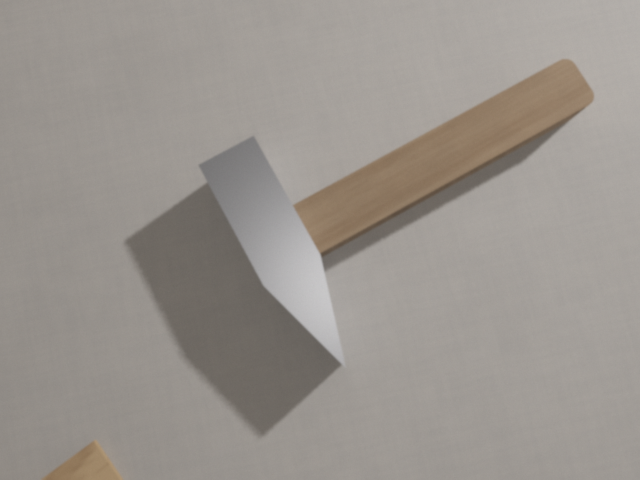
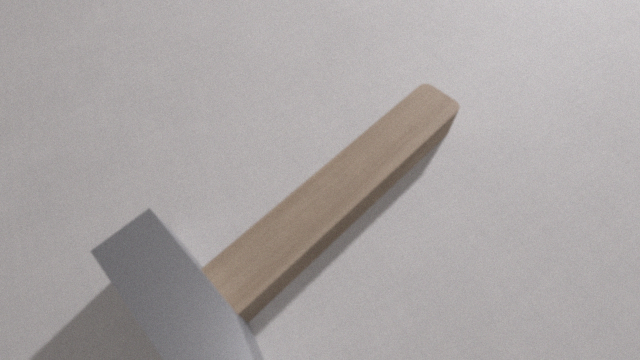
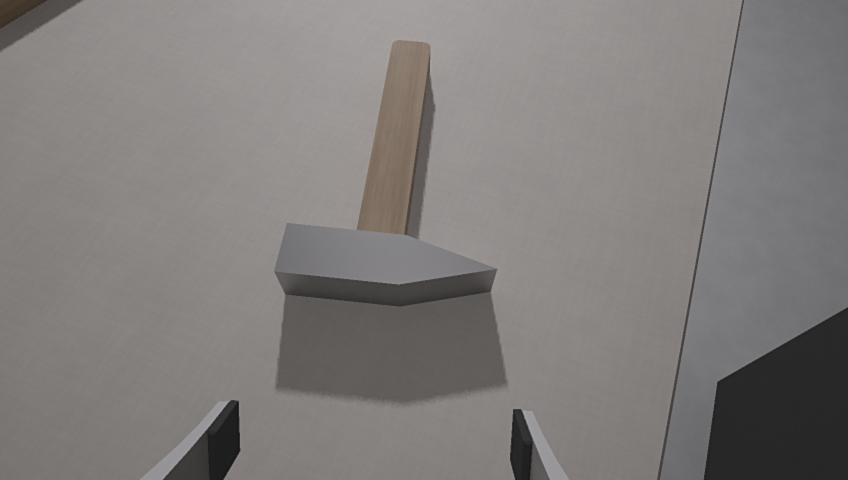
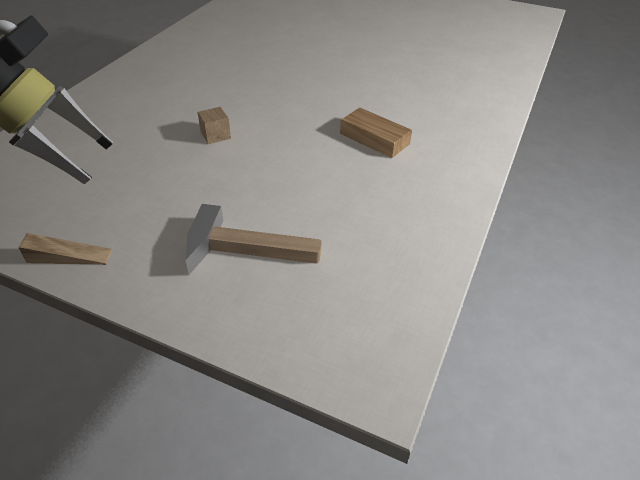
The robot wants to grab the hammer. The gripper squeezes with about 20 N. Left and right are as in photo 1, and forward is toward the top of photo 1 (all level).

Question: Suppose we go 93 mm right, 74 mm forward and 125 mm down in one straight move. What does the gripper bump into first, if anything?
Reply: The hammer
